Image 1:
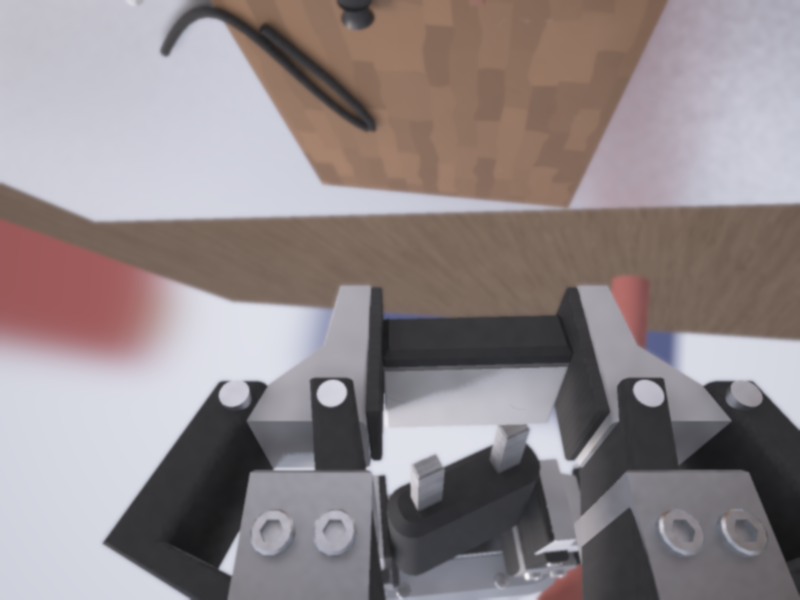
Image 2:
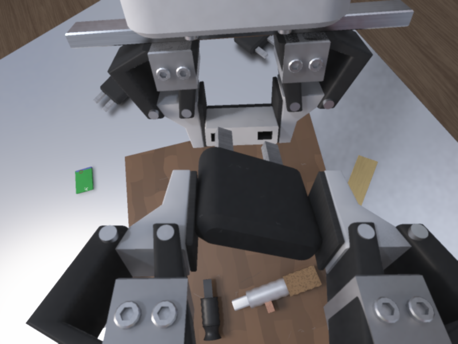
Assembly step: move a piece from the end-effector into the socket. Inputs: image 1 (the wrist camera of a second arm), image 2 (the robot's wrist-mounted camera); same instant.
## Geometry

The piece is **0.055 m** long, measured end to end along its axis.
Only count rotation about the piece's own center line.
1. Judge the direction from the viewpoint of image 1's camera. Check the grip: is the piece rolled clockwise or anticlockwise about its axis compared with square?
Anticlockwise
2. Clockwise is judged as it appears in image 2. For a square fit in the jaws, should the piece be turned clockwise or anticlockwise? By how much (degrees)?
19° anticlockwise
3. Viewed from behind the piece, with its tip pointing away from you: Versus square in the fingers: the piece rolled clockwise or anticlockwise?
Clockwise
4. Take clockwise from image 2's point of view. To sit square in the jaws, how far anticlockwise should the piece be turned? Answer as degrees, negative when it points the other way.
+19
